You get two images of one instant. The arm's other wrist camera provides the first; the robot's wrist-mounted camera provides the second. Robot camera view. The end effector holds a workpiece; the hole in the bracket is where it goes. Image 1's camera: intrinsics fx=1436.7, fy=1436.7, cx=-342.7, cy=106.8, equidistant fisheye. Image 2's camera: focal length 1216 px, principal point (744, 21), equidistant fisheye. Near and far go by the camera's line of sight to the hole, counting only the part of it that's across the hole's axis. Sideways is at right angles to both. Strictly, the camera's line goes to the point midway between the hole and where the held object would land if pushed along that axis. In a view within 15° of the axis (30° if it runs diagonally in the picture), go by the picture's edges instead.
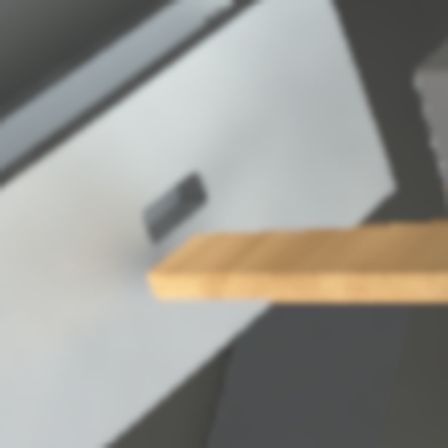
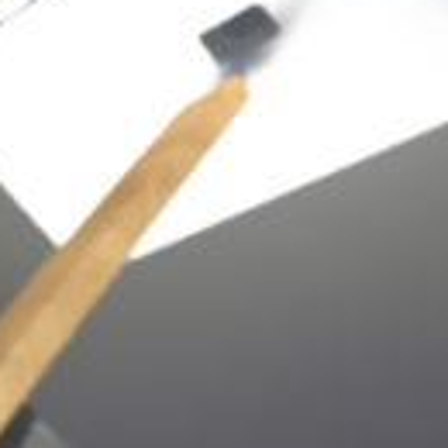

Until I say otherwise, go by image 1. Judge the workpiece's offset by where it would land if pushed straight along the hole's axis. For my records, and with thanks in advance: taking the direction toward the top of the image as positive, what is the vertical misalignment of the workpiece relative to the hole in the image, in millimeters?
-5.6 mm

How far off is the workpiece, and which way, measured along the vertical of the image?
5.6 mm toward the bottom

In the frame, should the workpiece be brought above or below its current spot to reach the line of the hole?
Above

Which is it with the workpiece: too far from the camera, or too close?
Too close to the camera, 1.4 mm.

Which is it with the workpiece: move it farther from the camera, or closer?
Move it farther from the camera, 1.4 mm.

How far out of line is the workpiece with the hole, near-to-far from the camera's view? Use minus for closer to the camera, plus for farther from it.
-1.4 mm

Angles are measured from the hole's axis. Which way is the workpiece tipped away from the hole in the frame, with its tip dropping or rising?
dropping

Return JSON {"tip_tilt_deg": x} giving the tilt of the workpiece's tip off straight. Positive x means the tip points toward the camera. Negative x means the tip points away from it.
{"tip_tilt_deg": -3}

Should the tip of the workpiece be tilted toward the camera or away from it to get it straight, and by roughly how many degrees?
Toward the camera, 3°

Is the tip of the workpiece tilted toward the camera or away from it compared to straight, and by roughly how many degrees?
Away from the camera, 3°
